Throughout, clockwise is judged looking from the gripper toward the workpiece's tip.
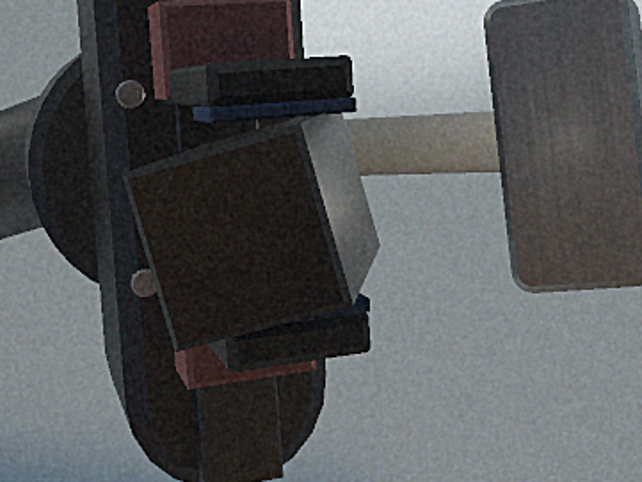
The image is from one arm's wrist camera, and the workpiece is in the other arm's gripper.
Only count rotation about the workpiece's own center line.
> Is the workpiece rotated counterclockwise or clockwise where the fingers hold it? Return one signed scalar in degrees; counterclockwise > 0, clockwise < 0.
-12
